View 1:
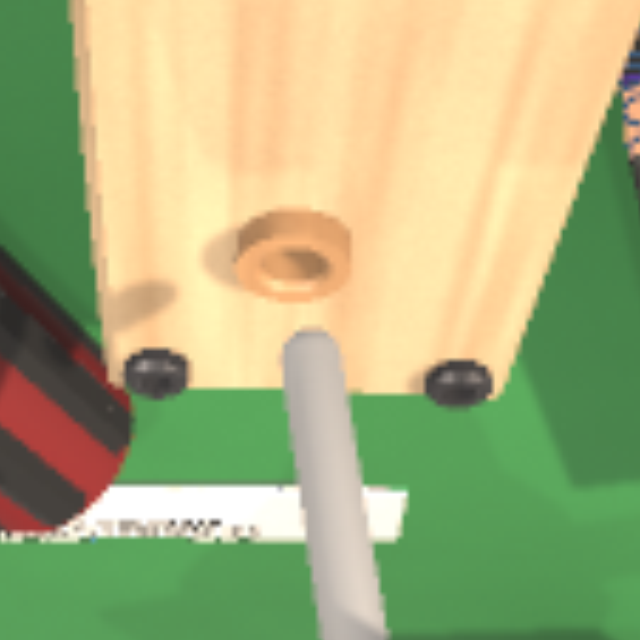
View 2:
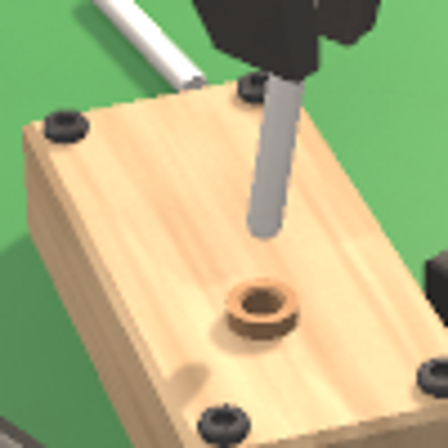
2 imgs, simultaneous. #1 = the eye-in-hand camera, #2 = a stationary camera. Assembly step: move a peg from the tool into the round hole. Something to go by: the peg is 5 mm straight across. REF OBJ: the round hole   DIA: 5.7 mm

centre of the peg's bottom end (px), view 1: (307, 333)
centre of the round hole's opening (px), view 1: (293, 270)
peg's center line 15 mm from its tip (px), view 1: (331, 492)
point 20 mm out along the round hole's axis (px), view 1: (286, 470)
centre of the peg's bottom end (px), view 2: (262, 236)
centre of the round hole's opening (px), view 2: (261, 300)
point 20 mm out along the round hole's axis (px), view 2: (260, 183)
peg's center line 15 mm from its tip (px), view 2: (276, 145)
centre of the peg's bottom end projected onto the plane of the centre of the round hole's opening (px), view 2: (262, 285)
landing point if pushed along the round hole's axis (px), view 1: (309, 250)
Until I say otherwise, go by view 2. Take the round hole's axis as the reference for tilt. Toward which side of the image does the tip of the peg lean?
Left
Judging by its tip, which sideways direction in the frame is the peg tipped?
Left
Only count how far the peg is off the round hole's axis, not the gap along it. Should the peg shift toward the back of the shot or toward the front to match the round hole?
Toward the front
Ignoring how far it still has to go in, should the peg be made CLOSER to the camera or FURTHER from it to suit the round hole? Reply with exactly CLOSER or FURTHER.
CLOSER
